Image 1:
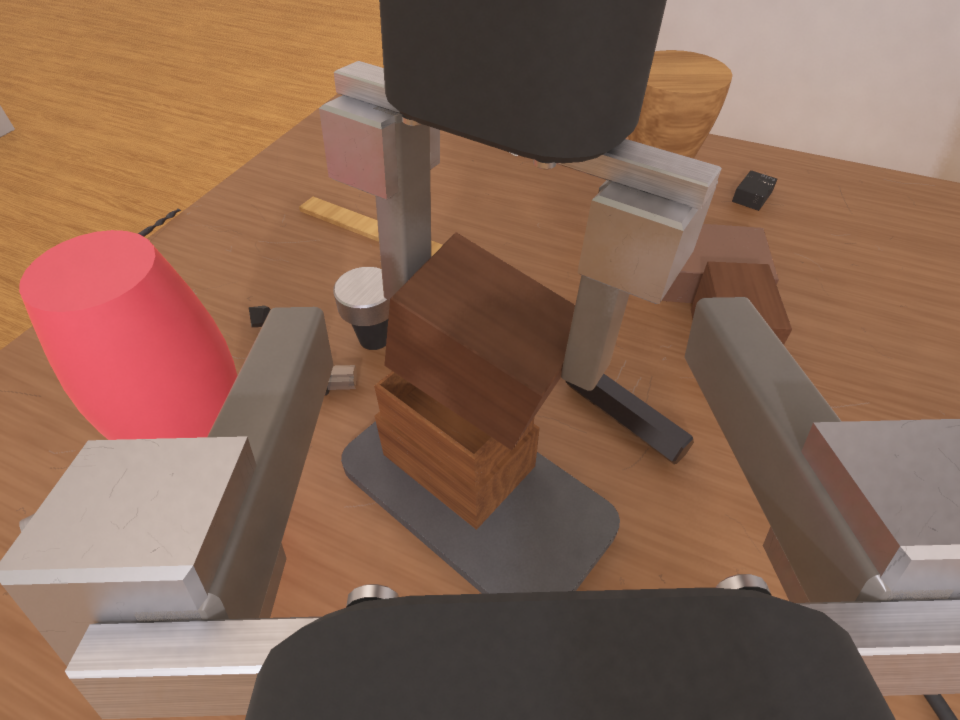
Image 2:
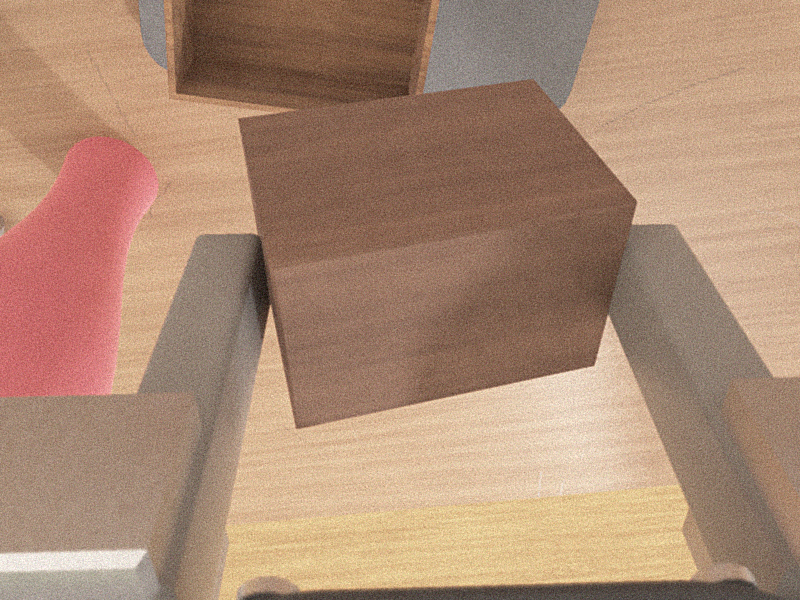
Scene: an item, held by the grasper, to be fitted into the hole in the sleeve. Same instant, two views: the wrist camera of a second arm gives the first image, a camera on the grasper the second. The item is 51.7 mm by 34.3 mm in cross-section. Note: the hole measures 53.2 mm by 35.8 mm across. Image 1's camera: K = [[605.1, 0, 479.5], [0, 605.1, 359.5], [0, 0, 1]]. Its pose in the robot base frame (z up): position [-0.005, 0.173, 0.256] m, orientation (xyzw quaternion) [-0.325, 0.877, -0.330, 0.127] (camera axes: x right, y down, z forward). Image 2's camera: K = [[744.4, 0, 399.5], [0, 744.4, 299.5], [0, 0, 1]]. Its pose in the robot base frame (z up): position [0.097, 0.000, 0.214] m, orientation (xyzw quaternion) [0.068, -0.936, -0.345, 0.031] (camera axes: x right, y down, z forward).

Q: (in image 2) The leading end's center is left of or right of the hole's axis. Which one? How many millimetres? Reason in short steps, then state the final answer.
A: Leading end at [391, 181], hole at [299, 31]
Gap along the axis ≈ 37.8 mm
Pushed straight in, it lands at [391, 92]
Its miss has a component of 97.4 px right
Scale that way ≈ 4.61 px/mm
Offset = 97.4 / 4.61 = 21.1 mm
Final answer: 21.1 mm right
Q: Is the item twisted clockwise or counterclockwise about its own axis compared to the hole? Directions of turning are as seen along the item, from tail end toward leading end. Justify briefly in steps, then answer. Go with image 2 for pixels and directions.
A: Across its leading end, its midline runs from [254, 202] to [519, 161]
Matched to the hole, that would run from [253, 183] to [515, 179]
So it's rolled about 9° counterclockwise
Final answer: counterclockwise
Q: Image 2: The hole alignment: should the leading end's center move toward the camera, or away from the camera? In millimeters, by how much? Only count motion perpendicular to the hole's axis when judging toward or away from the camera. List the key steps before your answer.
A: Image 2: leading end at [391, 181], hole at [299, 31]
Image 1: leading end at [474, 373], hole at [454, 391]
Let g be the gap along the axis, d the offset away from image 2's camera, and s the offset to the right in image 2
s ≈ 21.1 mm
In image 2 it looks 20.4 mm out along the axis: 0.37 g + 0.92 d - 0.16 s = 20.4
In image 1 it looks 5.9 mm out along the axis: 0.62 g - 0.55 d - 0.56 s = 5.9
Solving: g = 38.0 mm, d = 10.6 mm
Final answer: 10.6 mm toward
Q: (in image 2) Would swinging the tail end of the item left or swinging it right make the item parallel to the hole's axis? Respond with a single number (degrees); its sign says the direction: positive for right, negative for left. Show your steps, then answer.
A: Leading end at [391, 181]
30 mm back along its center line: [439, 285]
If it were straight, that would be at [392, 283]
The difference has a component of 47.8 px right
At about 6.36 px/mm, that's 47.8 / 6.36 = 7.5 mm
Its tail end leans asin(7.5 / 30) = 14° that way, so its leading end points left
Final answer: -14
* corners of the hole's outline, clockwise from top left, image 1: [379, 384], [437, 337], [530, 398], [473, 454]
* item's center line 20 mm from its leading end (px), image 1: [484, 342]
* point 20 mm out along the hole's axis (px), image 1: [452, 359]
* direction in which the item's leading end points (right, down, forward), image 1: [-0.18, 0.51, 0.84]
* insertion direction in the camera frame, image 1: [0.01, 0.66, 0.75]
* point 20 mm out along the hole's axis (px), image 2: [290, 70]
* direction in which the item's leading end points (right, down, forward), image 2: [-0.26, -0.66, 0.71]
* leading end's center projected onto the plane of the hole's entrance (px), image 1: [475, 434]
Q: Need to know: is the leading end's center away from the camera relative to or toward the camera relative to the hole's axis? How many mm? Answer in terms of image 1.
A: 22.3 mm toward
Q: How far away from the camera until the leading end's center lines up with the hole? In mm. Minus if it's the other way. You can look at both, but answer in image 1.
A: +22.3
